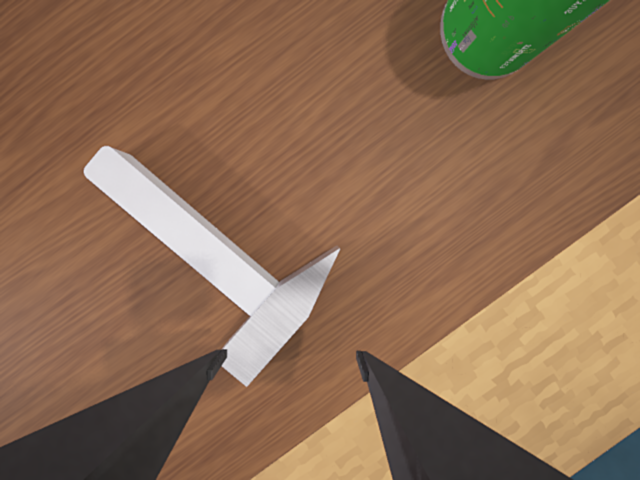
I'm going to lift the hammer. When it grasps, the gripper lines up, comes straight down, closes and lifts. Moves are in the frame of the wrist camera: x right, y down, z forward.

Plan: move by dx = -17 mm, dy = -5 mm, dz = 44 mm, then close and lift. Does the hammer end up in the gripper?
No.
